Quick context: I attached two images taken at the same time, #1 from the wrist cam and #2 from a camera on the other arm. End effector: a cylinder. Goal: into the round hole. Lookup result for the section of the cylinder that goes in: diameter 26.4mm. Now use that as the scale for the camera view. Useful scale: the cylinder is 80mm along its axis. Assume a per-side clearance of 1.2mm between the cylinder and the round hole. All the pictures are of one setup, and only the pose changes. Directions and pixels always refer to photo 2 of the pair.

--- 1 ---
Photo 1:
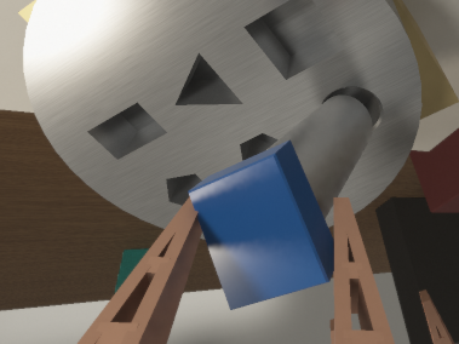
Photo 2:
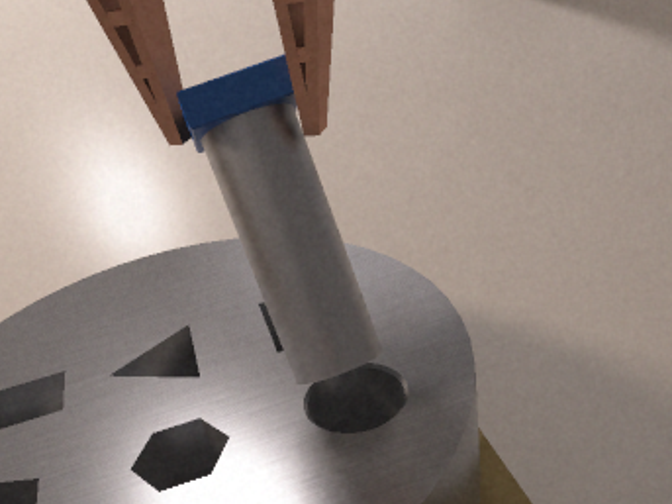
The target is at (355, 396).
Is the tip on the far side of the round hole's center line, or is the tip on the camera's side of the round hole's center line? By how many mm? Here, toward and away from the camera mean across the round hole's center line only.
3 mm to the far side

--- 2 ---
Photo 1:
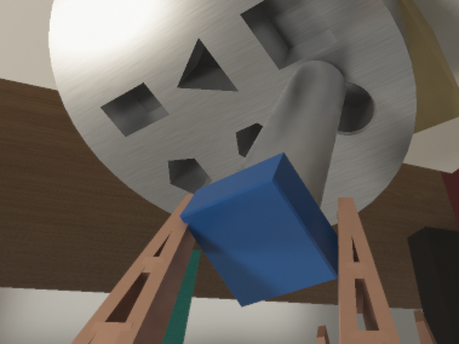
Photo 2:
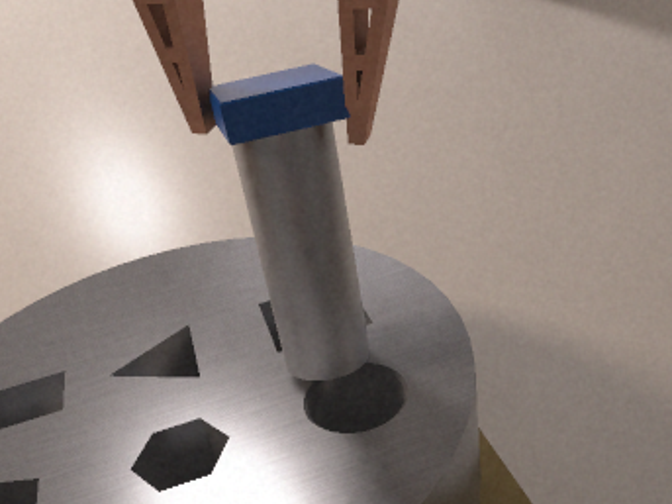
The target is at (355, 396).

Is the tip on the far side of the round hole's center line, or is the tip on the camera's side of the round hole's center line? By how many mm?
17 mm to the far side
